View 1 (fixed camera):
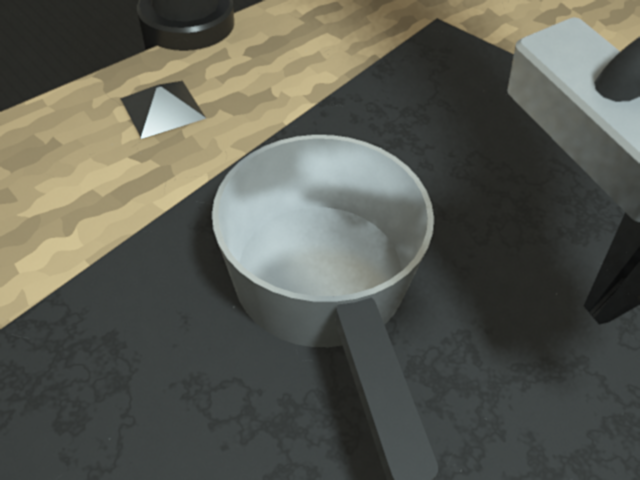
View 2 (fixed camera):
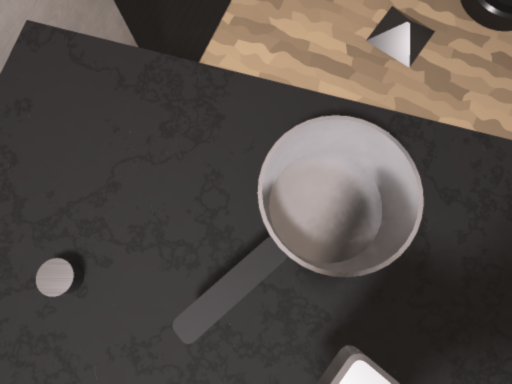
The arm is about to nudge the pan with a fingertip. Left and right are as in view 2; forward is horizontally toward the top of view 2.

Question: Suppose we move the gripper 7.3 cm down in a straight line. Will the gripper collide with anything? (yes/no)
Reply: no
